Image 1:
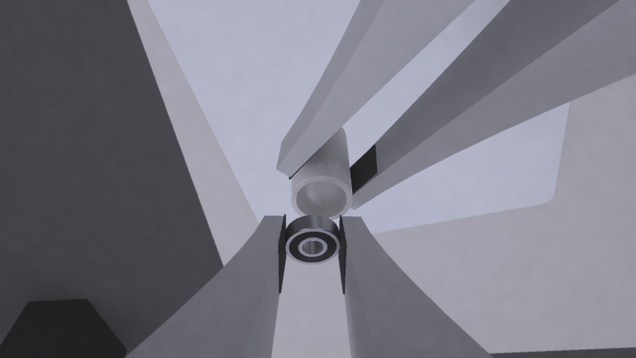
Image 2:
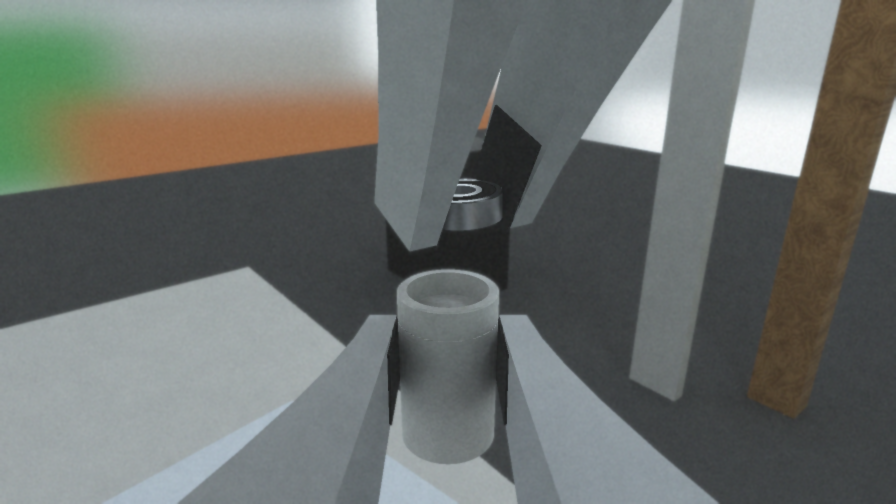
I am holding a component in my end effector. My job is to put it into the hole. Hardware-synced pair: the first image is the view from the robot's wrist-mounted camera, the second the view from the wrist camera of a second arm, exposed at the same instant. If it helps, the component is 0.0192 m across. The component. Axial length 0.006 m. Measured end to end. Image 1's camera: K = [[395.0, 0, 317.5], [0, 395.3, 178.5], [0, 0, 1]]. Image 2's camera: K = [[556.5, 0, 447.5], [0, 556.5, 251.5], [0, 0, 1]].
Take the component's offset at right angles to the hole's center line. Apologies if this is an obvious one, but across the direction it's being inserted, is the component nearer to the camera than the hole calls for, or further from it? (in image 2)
further
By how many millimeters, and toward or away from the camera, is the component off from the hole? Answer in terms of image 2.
2 mm away from the camera.
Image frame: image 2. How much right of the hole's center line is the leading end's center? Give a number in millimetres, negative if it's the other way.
3
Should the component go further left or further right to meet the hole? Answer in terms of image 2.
left
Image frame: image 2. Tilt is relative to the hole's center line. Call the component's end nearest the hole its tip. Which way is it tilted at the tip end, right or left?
right
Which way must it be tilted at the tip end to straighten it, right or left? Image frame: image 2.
left
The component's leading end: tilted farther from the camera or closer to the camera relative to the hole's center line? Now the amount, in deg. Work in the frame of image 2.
1 degree farther
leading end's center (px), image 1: (312, 234)
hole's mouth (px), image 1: (321, 200)
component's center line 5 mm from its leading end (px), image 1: (312, 244)
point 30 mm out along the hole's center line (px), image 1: (322, 262)
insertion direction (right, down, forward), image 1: [0.00, -0.64, 0.77]
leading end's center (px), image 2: (460, 215)
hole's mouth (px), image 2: (447, 288)
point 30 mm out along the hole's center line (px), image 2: (447, 164)
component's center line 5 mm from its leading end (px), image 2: (460, 195)
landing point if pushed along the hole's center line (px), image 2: (460, 285)
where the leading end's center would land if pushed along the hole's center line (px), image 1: (312, 200)
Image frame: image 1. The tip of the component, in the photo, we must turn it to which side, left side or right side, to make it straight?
right
